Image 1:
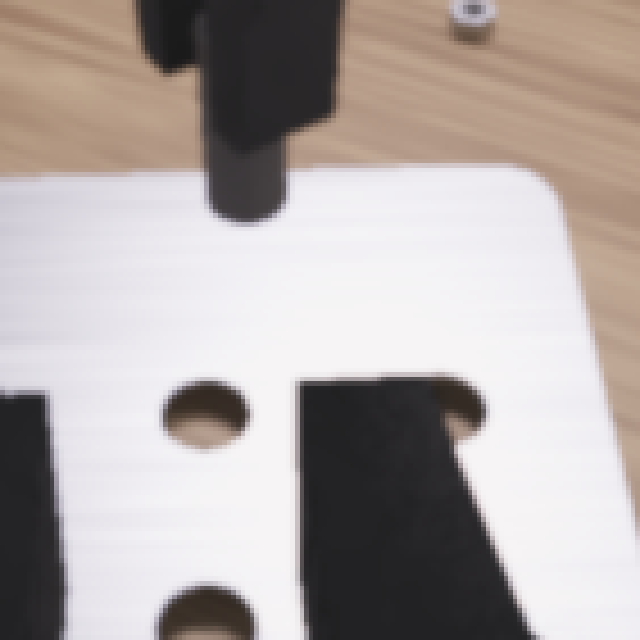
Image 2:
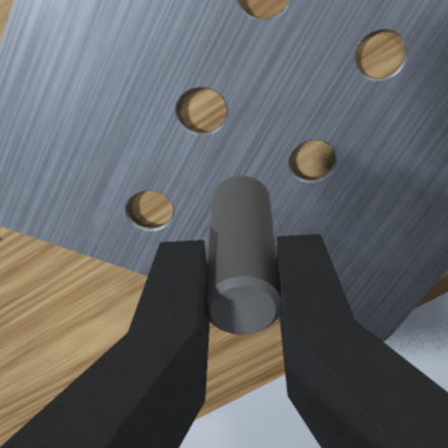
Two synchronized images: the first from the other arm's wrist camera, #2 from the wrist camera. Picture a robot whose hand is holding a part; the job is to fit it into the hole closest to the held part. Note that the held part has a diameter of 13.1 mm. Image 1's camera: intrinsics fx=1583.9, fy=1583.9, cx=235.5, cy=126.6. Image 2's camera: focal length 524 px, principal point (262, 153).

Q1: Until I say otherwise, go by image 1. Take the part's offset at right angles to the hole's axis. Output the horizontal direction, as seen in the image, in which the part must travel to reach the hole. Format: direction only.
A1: left
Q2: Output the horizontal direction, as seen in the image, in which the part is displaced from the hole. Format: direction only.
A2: right
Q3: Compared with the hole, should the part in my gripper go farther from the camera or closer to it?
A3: It should go farther from the camera.
